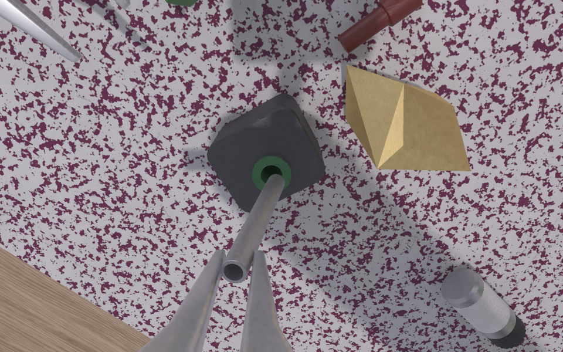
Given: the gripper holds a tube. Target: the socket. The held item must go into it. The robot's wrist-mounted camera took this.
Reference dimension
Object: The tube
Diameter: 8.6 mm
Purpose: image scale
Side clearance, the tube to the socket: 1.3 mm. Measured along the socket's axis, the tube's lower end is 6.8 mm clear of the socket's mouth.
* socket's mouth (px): [271, 175]
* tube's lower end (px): [276, 182]
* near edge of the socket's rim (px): [272, 165]
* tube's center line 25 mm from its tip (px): [266, 203]
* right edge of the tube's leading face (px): [284, 183]
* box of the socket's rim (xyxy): [260, 165, 282, 185]
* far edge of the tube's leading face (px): [275, 190]
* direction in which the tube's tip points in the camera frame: [0.16, -0.36, 0.92]
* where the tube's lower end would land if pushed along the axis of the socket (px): [276, 176]

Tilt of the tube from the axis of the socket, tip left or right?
right
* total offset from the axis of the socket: 3 mm
